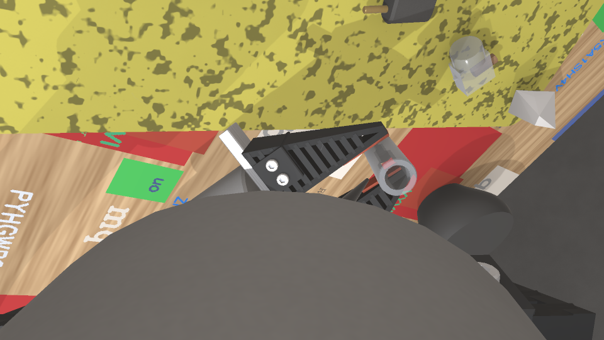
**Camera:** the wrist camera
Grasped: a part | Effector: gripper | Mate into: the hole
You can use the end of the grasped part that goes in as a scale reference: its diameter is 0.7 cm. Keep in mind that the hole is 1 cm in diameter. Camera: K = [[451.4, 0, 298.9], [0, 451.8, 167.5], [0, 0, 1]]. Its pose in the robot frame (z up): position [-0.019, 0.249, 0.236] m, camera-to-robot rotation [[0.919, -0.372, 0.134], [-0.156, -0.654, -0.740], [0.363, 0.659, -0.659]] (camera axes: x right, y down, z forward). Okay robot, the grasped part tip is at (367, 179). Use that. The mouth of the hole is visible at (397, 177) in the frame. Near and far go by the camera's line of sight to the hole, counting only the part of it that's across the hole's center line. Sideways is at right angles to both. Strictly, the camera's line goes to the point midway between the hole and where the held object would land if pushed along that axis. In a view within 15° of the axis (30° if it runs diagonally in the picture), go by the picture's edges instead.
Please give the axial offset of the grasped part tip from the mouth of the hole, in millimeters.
3
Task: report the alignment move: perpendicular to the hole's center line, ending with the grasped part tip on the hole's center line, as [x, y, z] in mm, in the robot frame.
[11.1, -1.6, 4.6]
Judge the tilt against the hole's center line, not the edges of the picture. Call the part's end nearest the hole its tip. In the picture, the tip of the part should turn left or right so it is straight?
left
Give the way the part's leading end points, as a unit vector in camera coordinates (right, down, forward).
[0.38, -0.26, 0.89]
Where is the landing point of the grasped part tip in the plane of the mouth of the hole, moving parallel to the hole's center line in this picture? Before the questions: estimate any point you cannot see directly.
(366, 177)
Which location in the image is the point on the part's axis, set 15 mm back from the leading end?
(356, 191)
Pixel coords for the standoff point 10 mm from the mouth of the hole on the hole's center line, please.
(402, 185)
